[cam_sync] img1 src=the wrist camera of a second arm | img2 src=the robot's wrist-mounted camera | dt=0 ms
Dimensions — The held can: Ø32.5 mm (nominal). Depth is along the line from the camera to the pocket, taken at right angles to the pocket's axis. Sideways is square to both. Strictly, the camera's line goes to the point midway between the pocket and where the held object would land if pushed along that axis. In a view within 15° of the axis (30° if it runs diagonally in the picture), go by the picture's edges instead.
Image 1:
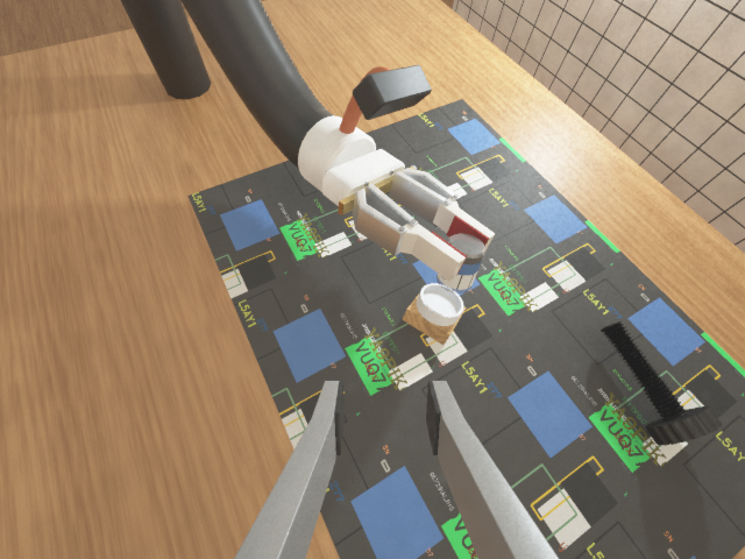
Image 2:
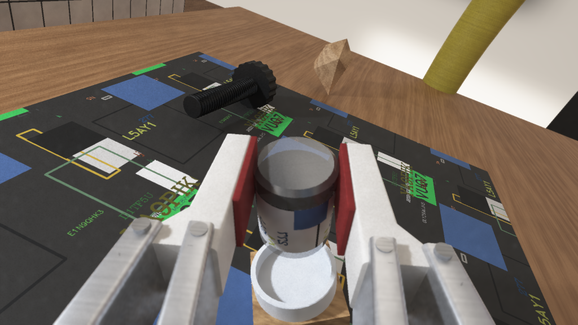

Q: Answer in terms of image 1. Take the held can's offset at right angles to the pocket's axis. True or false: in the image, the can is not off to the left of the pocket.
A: True
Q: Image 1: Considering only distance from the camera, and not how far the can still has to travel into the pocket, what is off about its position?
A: It is too close to the camera
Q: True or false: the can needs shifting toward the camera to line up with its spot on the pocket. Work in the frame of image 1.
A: False
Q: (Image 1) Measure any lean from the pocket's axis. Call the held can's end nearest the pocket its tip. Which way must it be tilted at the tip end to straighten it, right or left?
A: left
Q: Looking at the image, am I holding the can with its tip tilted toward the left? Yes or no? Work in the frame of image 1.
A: No
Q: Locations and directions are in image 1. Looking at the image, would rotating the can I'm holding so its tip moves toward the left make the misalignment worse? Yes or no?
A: No
